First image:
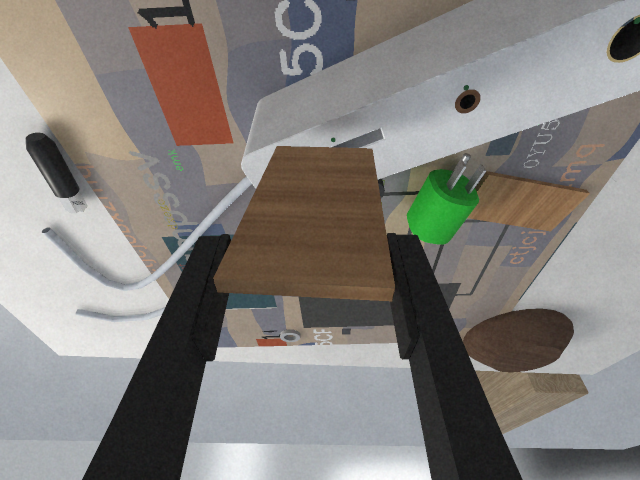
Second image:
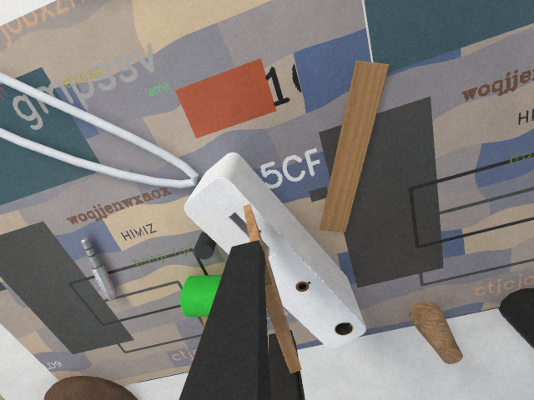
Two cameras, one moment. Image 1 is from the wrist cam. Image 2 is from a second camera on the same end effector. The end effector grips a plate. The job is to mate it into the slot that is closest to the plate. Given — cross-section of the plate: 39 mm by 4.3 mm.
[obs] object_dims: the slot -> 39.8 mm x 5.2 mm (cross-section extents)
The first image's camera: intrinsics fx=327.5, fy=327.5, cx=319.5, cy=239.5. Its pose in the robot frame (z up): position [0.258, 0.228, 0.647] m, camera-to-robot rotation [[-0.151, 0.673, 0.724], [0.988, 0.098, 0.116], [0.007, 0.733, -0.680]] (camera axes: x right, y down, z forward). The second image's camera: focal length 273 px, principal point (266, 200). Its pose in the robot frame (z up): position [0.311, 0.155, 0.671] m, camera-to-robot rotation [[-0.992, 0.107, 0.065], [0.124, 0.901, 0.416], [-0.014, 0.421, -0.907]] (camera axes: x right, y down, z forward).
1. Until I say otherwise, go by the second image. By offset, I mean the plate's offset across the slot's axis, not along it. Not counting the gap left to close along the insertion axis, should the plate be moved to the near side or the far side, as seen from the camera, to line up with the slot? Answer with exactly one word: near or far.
far
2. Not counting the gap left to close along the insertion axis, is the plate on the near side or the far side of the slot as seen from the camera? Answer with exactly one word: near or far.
near
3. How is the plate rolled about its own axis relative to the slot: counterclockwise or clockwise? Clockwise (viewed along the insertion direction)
clockwise
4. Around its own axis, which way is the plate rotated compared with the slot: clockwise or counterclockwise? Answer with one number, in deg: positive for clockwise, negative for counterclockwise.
23
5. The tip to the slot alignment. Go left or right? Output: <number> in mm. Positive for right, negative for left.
-2.1
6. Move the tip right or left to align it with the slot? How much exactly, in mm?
left, 2.1 mm
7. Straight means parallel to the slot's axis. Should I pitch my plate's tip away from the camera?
No.
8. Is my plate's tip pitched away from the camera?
Yes.
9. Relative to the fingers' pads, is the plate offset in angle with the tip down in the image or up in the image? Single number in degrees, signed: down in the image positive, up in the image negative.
4
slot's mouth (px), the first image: (338, 150)
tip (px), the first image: (324, 152)
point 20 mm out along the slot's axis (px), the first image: (340, 178)
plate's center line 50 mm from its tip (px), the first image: (314, 217)
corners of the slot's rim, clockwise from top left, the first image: (295, 161), (380, 128), (383, 139), (300, 170)
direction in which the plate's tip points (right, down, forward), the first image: [0.07, -0.59, 0.80]
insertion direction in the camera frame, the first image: [-0.01, -0.73, 0.68]
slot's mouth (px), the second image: (252, 236)
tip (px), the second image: (256, 233)
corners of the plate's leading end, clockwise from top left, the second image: (243, 206), (250, 203), (268, 258), (262, 261)
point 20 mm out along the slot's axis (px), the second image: (250, 254)
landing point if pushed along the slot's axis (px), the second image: (257, 226)
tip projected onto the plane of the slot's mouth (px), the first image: (323, 141)
